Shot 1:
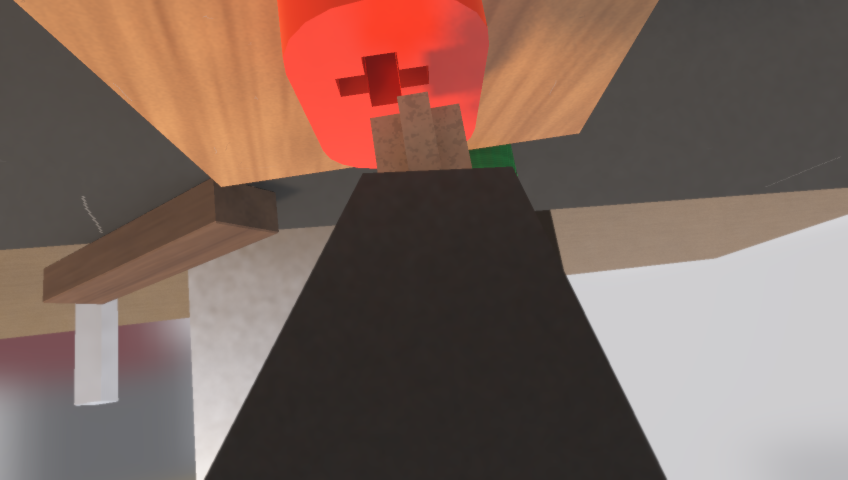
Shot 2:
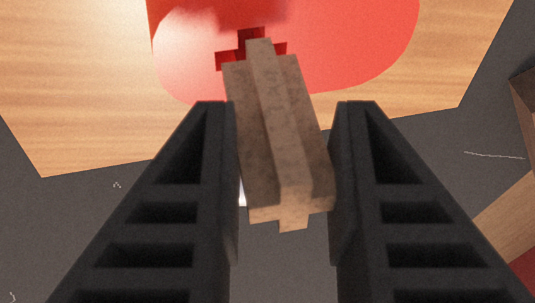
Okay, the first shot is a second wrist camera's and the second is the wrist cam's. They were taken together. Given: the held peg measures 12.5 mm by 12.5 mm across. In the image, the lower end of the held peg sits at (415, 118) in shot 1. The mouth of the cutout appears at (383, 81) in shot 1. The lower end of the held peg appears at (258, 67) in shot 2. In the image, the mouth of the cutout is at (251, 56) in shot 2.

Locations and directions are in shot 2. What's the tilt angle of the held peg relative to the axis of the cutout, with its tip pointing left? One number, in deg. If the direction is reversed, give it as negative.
-2

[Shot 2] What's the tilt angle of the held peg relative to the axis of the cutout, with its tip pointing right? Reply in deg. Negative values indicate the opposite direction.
2

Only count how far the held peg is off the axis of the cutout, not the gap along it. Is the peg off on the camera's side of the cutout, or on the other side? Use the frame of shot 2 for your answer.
the camera's side

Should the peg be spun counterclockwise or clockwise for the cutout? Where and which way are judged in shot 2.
Clockwise
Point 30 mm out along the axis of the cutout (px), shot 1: (414, 284)
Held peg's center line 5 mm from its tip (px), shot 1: (420, 149)
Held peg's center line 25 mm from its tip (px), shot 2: (291, 194)
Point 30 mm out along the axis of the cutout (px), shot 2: (293, 197)
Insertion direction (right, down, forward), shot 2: [-0.23, -0.79, 0.56]
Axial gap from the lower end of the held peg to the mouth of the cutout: 6.5 mm
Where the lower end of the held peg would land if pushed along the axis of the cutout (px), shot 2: (250, 41)
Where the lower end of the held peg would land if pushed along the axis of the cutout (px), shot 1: (408, 77)
